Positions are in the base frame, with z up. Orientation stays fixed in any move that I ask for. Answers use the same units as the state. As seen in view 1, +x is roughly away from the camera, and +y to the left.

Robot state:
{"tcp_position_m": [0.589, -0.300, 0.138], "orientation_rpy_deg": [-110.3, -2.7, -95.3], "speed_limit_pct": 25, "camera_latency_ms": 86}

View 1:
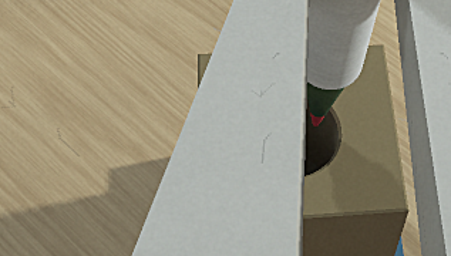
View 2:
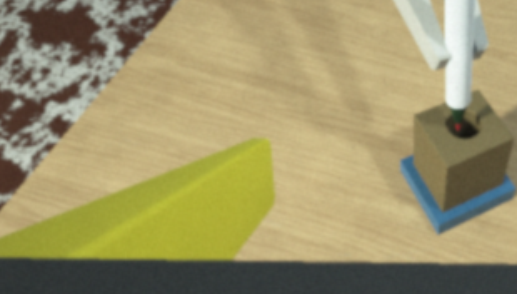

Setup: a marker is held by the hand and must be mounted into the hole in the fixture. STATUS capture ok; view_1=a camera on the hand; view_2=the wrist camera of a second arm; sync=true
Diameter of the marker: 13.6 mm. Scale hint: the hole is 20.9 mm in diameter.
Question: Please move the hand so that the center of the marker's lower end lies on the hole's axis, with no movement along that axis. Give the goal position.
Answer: [0.587, -0.295, 0.138]
